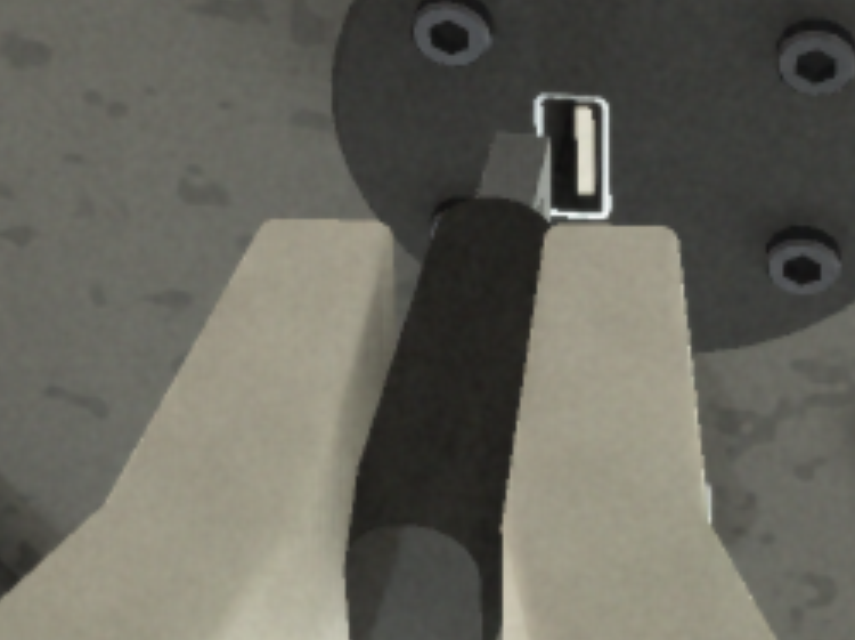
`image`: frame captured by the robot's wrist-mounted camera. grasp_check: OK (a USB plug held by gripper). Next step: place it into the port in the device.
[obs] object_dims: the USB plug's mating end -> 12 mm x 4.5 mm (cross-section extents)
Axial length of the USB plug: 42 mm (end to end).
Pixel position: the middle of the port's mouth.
(573, 157)
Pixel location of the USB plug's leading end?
(523, 192)
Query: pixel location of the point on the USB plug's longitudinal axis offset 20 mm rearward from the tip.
(480, 362)
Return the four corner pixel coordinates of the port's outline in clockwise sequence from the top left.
(540, 96), (602, 101), (604, 214), (545, 209)
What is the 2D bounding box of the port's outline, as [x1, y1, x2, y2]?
[540, 96, 604, 214]
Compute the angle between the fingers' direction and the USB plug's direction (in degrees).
8
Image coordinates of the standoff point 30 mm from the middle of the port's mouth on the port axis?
(505, 440)
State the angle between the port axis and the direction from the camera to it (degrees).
43
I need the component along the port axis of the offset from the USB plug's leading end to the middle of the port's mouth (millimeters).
6.7
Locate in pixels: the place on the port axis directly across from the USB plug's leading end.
(559, 212)
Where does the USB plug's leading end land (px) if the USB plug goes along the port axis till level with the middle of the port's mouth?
(538, 138)
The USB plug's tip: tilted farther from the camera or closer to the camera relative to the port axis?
farther
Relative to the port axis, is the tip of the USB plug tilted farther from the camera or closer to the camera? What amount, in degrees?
7 deg farther
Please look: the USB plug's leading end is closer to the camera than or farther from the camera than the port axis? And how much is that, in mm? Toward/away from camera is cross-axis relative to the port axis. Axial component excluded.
1.2 mm closer
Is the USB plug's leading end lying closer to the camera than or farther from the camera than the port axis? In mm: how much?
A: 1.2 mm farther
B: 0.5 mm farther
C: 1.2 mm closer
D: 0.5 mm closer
C
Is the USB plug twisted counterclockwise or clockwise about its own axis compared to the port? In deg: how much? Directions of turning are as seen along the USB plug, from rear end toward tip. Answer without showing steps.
0 deg
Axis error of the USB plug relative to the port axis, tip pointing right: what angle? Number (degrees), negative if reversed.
0
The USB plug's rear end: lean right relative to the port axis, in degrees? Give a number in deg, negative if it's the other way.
0
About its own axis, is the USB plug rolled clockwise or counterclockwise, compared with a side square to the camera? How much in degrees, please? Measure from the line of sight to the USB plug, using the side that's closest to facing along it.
13 deg counterclockwise
